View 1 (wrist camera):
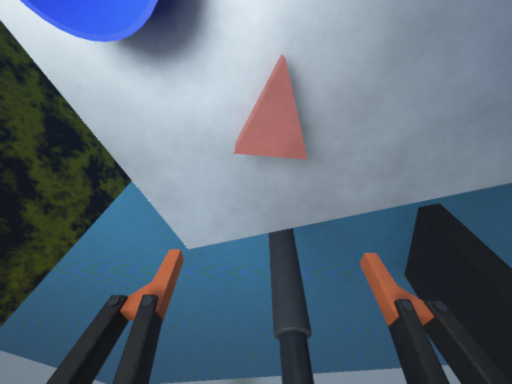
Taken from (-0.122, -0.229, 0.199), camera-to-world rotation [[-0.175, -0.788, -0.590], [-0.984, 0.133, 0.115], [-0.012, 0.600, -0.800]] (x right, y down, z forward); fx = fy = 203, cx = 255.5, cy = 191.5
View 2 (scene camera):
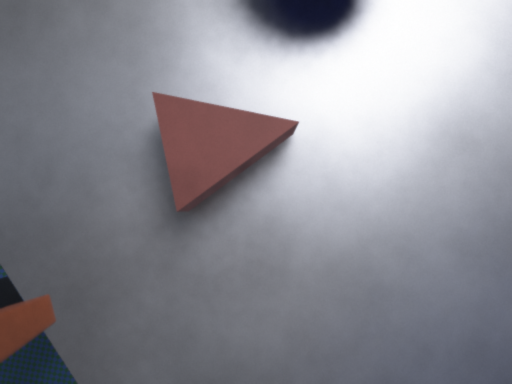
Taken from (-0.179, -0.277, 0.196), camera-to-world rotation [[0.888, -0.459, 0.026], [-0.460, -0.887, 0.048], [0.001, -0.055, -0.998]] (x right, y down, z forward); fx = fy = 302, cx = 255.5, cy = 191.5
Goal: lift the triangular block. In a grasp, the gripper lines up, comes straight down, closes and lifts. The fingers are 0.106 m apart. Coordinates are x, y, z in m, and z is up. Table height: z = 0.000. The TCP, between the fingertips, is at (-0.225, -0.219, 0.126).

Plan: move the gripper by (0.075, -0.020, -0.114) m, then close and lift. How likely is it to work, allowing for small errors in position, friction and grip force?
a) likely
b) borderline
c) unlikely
b

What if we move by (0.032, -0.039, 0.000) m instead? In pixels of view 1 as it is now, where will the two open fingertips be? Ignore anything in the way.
(234, 206) and (457, 210)

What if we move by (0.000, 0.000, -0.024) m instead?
(193, 225) and (347, 228)
